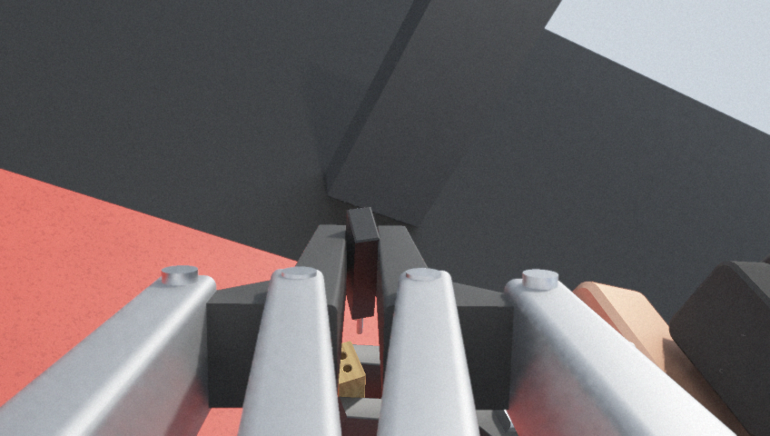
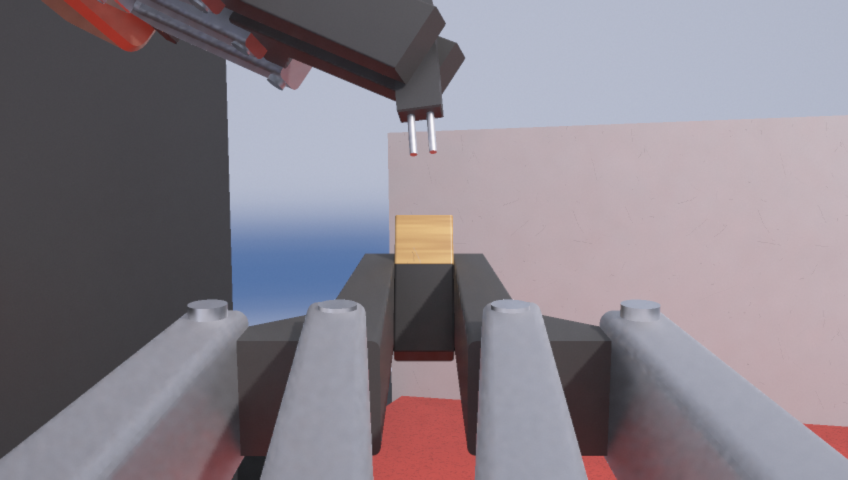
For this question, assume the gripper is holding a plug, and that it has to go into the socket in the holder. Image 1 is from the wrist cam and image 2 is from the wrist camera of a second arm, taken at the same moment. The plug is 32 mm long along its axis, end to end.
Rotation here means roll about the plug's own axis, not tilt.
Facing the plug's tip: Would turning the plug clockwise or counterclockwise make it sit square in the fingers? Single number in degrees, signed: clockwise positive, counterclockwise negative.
-12.5
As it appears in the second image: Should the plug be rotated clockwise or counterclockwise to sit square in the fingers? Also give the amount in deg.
12.5 deg counterclockwise
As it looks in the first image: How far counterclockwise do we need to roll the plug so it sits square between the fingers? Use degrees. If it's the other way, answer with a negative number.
-12.5
